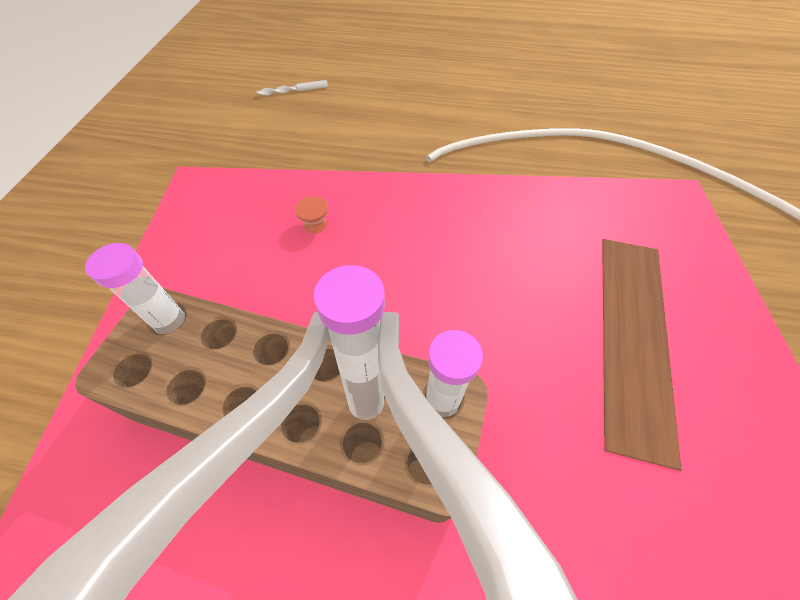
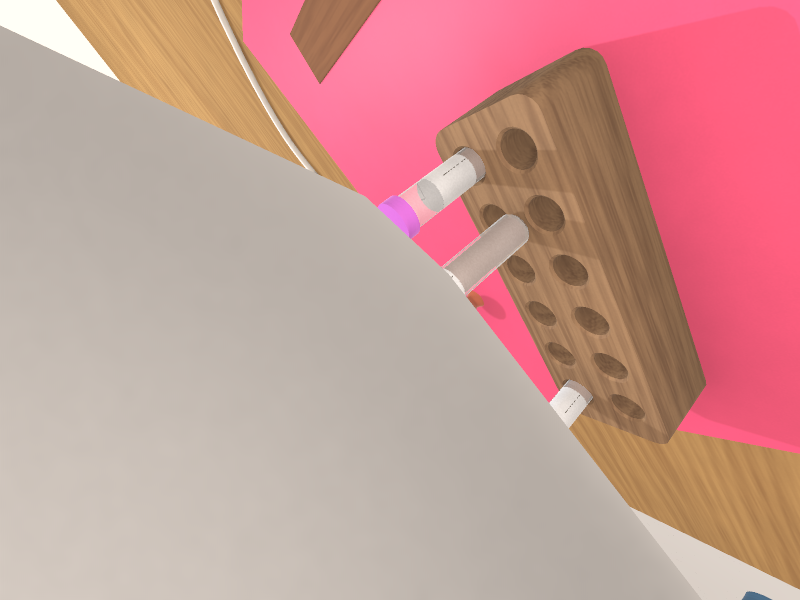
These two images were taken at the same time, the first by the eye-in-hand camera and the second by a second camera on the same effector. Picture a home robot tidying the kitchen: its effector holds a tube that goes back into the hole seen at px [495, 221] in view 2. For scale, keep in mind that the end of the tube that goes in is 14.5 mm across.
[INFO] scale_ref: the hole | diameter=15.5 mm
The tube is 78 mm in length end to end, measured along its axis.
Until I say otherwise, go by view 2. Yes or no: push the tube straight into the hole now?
No. Shift the tube 0.0078 m toward the top of the picture and 0.0097 m to the far side. Then push it straight in.
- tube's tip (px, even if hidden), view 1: (366, 403)
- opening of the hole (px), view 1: (382, 380)
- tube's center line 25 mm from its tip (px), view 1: (362, 378)
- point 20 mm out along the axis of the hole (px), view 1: (381, 361)
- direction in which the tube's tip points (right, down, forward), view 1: [-0.01, 0.56, 0.83]
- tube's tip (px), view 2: (515, 228)
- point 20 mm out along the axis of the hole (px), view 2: (465, 247)
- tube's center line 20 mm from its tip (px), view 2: (483, 255)
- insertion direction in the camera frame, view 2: [0.72, -0.61, 0.34]
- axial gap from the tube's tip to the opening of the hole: 0.0020 m
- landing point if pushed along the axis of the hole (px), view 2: (518, 225)
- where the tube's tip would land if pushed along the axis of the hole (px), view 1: (366, 404)
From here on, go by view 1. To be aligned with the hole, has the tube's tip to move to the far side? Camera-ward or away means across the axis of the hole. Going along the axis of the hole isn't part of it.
yes
